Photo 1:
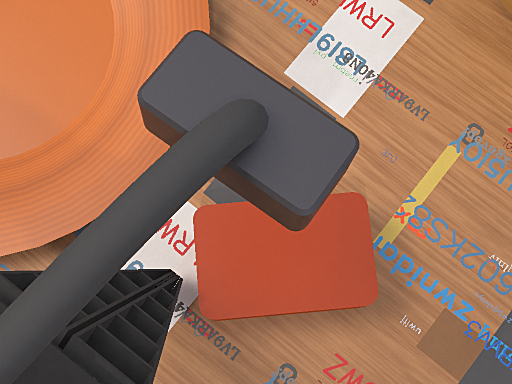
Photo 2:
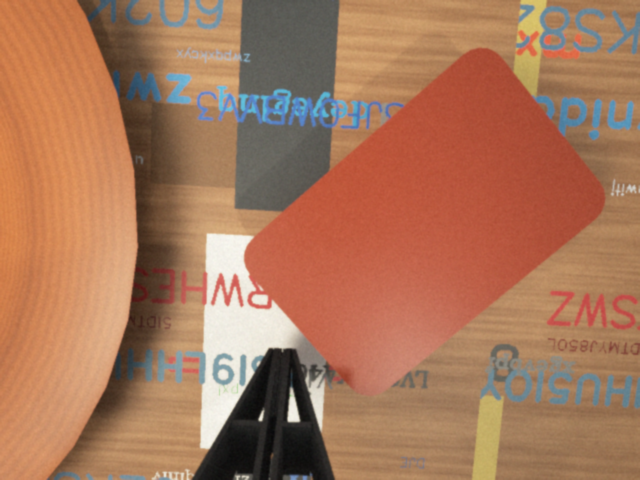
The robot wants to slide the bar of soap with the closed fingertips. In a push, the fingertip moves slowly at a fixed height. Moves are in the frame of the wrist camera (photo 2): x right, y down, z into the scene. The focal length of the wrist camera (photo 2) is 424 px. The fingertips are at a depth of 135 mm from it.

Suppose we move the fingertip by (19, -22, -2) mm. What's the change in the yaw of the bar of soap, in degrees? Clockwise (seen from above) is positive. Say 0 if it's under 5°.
0

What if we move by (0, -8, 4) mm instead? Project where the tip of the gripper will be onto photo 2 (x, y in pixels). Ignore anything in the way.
(283, 338)
